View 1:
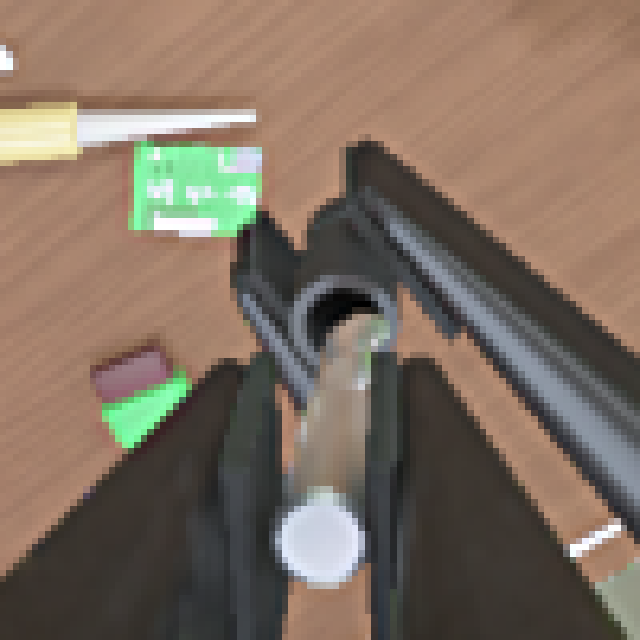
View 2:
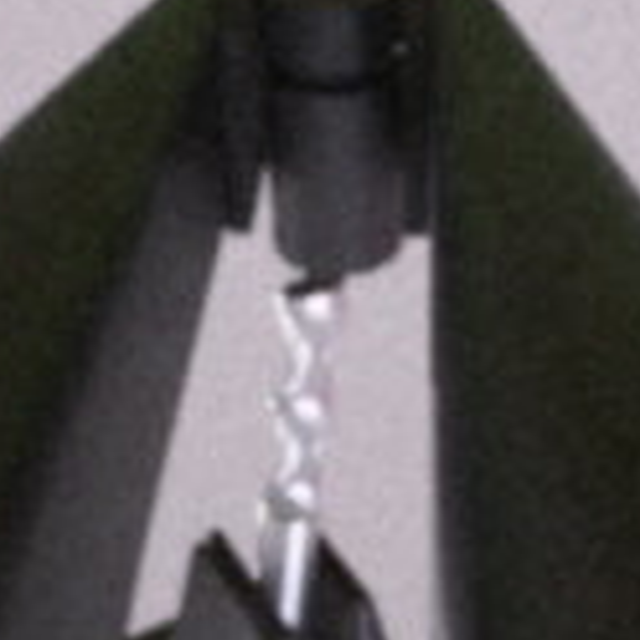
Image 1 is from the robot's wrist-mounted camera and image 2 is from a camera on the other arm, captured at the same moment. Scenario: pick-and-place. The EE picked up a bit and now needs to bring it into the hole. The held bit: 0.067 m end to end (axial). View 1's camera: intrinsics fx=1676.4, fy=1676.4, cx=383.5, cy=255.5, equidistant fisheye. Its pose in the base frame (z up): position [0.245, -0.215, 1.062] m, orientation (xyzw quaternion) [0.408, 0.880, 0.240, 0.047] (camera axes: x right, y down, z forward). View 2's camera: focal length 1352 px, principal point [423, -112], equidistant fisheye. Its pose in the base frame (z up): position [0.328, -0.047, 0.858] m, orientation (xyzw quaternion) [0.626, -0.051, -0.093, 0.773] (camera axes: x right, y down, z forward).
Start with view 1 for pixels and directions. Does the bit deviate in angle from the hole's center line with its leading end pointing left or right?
right
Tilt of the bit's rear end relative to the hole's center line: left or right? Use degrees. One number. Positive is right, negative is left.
-2
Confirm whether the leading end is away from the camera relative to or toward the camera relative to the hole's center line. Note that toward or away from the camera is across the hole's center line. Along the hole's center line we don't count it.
toward
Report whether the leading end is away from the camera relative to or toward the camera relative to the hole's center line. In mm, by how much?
toward, 1.6 mm
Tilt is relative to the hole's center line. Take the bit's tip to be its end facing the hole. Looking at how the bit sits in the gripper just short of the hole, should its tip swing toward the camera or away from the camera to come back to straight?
Its tip should swing 12° toward the camera.
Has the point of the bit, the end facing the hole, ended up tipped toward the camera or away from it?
Away from it
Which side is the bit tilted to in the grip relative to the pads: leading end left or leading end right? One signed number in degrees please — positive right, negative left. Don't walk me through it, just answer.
0
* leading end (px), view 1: [360, 334]
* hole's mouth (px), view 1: [344, 325]
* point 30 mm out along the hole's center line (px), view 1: [331, 460]
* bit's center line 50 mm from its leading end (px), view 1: [334, 468]
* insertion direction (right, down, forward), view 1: [0.02, -0.36, 0.93]
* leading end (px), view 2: [313, 286]
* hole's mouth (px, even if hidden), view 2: [339, 237]
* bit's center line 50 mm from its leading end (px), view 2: [286, 553]
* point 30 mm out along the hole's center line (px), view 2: [349, 472]
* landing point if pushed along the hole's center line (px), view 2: [310, 236]
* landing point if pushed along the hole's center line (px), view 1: [362, 312]
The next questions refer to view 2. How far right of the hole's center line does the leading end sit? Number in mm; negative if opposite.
-2.4
